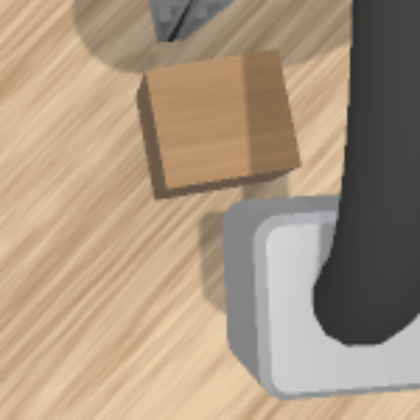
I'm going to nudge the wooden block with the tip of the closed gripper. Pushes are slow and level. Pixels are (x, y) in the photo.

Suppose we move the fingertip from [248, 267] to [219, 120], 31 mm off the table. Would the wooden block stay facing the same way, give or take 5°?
Yes

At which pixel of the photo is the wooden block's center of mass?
[212, 128]
